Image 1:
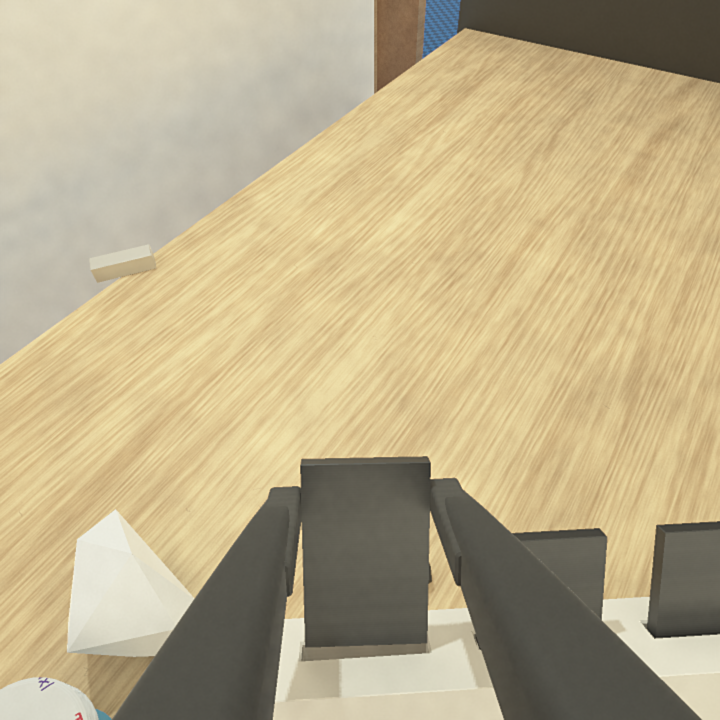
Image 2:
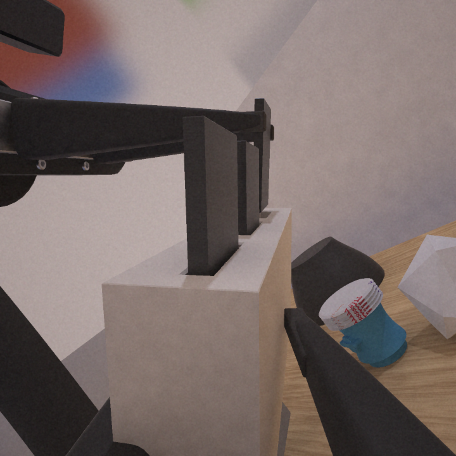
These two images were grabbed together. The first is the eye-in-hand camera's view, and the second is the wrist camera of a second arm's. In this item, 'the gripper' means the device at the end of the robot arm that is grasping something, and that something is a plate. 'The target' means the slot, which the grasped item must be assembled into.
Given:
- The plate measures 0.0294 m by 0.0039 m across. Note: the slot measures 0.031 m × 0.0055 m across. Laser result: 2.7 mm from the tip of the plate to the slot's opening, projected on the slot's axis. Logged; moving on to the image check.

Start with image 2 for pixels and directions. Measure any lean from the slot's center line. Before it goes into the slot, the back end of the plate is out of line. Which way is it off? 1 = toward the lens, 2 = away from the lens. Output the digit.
1
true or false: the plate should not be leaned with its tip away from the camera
true
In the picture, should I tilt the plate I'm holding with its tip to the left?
No
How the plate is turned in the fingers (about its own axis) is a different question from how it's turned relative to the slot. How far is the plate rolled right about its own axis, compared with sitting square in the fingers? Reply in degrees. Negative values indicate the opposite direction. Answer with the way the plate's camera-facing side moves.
0
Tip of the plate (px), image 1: (366, 640)
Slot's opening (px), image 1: (364, 647)
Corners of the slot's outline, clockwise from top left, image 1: (302, 643), (425, 635), (429, 651), (300, 659)
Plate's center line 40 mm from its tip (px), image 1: (365, 485)
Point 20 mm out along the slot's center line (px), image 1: (361, 574)
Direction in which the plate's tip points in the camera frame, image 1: [0.01, 0.98, 0.18]
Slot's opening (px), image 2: (262, 213)
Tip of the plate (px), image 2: (260, 208)
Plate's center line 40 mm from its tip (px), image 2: (263, 118)
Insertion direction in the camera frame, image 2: [0.02, 0.99, 0.15]
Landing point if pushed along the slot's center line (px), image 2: (260, 214)
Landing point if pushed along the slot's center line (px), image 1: (366, 650)
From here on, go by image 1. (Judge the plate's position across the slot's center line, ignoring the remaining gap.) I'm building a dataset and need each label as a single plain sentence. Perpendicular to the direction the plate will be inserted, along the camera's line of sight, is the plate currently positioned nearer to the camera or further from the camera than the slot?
It is positioned nearer to the camera.
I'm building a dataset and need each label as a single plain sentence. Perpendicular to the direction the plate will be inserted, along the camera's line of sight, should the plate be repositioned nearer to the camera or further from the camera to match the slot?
It should be repositioned further from the camera.
